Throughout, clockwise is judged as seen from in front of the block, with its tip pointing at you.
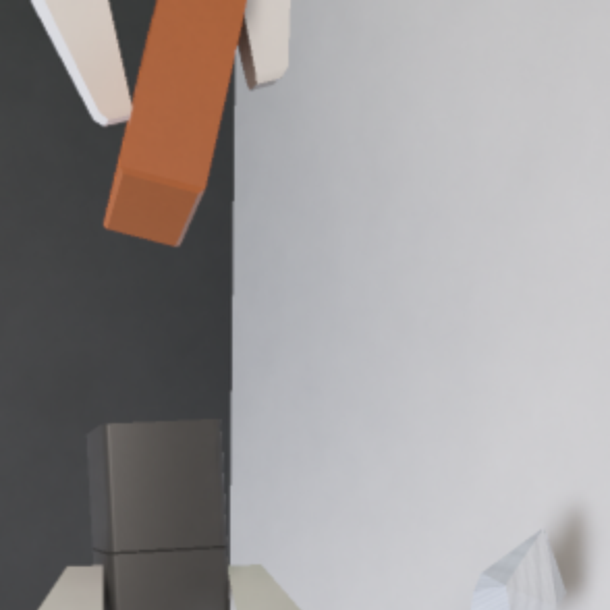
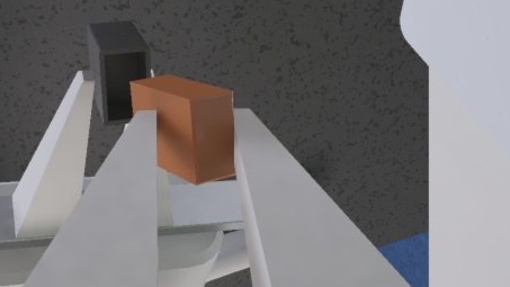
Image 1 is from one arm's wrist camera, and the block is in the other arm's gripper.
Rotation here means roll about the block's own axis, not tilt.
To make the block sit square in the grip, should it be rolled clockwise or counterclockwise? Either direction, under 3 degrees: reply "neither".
counterclockwise

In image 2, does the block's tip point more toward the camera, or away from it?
away
